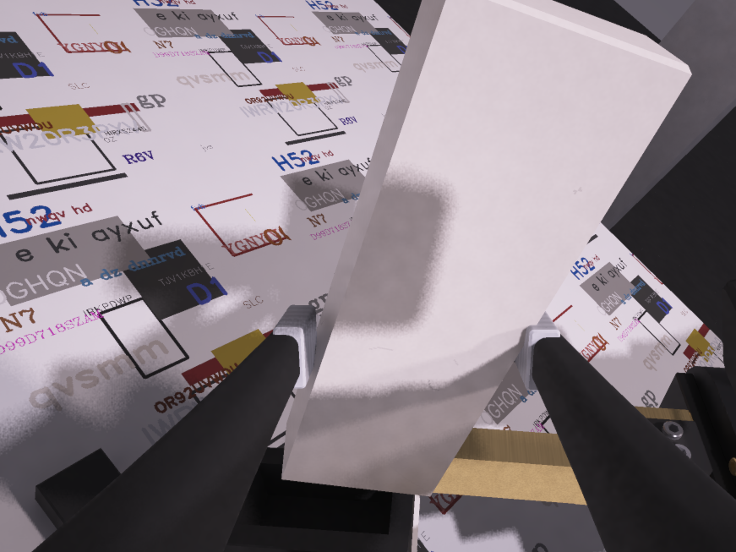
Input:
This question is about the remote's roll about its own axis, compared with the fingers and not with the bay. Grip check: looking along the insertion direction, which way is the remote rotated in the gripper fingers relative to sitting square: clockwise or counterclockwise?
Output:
Counterclockwise
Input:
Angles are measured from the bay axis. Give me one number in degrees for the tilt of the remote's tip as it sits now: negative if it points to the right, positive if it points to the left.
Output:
+19°
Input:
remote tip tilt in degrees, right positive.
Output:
-19
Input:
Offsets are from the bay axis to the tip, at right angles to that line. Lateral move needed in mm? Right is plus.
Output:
-10.9 mm
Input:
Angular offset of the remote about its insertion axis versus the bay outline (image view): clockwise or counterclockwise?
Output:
counterclockwise
